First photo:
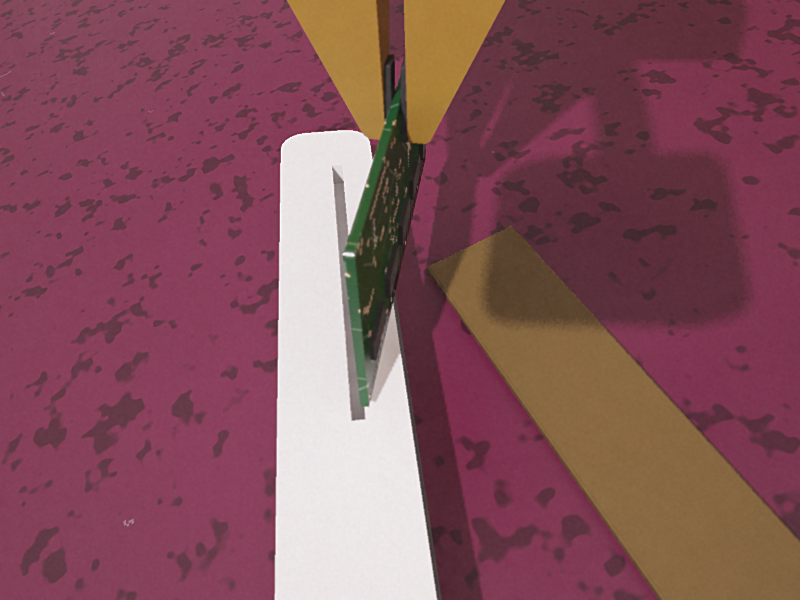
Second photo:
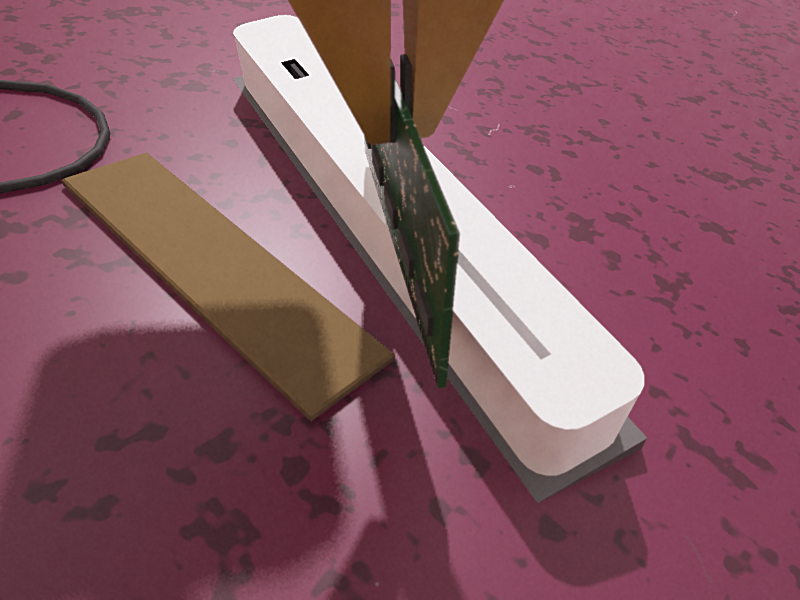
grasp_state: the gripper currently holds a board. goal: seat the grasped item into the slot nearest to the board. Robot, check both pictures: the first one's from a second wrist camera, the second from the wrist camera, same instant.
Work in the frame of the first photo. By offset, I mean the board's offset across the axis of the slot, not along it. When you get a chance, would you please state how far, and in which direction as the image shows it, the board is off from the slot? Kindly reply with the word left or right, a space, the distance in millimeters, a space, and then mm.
right 11.7 mm
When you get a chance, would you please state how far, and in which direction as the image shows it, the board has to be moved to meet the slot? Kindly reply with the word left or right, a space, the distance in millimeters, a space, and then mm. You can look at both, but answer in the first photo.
left 11.7 mm
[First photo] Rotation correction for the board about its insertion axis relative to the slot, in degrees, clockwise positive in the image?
-16.3
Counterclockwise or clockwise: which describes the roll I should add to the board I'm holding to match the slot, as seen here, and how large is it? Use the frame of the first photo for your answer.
Counterclockwise, 16.3°.
